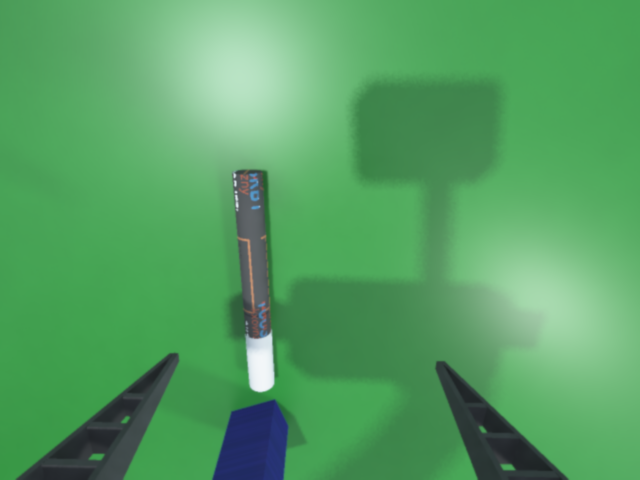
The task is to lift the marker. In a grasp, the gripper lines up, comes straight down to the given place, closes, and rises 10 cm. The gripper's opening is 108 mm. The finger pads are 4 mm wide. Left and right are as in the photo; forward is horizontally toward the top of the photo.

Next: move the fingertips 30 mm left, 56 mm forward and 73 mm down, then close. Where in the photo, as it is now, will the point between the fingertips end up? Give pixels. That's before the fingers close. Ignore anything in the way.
(255, 191)

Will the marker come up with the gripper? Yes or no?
Yes

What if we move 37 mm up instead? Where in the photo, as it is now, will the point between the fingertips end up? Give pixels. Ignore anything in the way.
(305, 435)

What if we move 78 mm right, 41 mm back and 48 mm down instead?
(445, 364)

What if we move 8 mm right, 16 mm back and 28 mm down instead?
(325, 350)

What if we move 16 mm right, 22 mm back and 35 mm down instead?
(340, 351)
